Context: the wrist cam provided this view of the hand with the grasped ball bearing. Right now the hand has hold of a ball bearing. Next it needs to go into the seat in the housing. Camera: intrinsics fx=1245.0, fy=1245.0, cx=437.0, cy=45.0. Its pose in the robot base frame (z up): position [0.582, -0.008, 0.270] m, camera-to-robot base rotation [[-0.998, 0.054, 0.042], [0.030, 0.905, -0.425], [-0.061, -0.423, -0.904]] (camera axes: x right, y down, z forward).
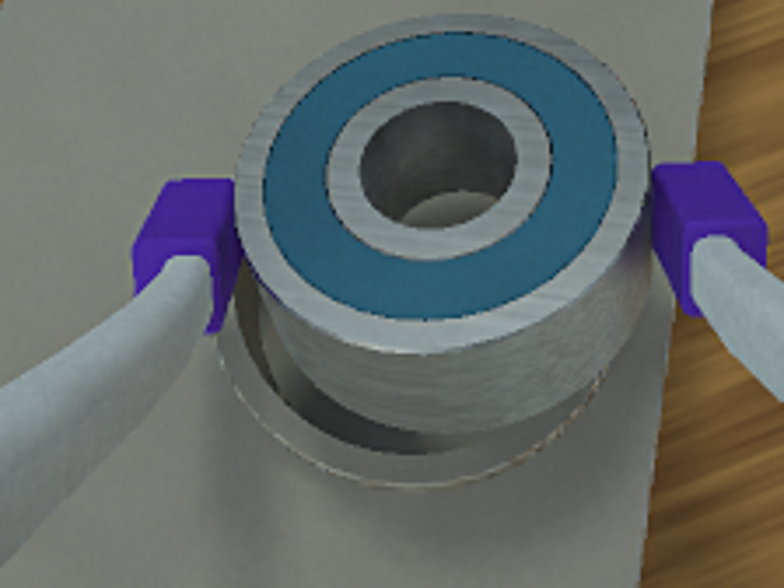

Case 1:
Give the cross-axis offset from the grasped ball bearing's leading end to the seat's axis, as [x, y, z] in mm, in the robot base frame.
[5.3, -1.1, 0.0]
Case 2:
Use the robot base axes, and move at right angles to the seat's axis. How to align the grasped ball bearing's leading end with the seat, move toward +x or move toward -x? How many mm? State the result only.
5.3 mm +x
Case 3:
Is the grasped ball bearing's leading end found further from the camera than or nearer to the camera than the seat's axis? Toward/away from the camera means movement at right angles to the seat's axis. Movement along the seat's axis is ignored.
nearer
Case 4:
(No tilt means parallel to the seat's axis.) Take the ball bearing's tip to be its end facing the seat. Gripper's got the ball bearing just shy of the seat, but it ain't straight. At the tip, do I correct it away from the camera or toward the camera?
Away
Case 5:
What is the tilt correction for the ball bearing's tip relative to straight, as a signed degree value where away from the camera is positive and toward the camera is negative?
+18°
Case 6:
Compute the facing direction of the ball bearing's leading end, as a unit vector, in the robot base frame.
[-0.07, 0.31, -0.95]
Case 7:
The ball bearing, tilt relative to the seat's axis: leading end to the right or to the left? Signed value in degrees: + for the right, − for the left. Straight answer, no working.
1
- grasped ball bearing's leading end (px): (457, 251)
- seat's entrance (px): (415, 261)
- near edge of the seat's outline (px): (457, 449)
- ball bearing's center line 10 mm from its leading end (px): (445, 197)
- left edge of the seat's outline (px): (234, 304)
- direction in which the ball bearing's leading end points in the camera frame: [0.14, 0.68, 0.72]
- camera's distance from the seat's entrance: 14.7 cm
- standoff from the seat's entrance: 7.6 mm
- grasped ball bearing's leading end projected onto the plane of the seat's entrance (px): (460, 269)
